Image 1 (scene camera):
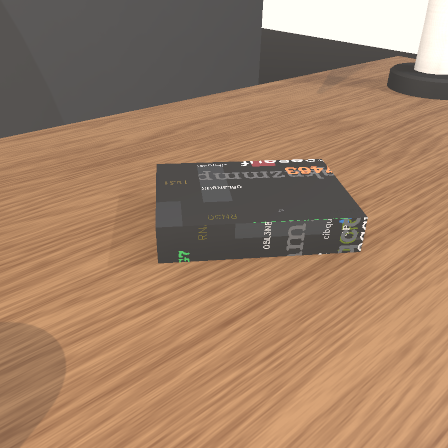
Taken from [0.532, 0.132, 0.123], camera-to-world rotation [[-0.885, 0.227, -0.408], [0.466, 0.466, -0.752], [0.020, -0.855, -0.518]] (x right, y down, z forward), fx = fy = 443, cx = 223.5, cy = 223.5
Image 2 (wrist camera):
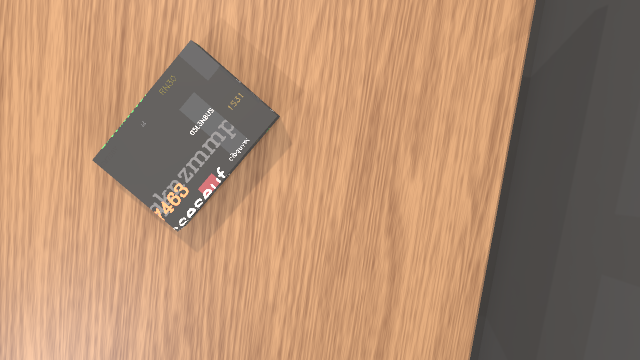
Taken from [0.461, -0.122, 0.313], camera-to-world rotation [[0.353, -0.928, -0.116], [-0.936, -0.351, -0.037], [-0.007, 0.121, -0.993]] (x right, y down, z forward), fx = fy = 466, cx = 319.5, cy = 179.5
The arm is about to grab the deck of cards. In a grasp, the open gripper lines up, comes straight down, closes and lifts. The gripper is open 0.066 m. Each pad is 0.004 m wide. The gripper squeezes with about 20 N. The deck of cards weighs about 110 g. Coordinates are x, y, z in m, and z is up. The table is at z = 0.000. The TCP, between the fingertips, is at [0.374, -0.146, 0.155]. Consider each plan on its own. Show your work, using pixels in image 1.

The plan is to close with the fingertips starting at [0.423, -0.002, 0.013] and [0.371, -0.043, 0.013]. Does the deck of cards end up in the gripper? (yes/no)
Open fingertips: [294, 238] and [326, 181]
Their height above the table: 0.013 m
Way in: a finger hits the deck of cards at [325, 170].
Answer: no

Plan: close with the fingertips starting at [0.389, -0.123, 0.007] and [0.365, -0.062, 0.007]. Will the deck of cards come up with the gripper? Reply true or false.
Open fingertips: [231, 150] and [313, 177]
Their height above the table: 0.007 m
Way in: a finger hits the deck of cards at [314, 159].
Answer: false
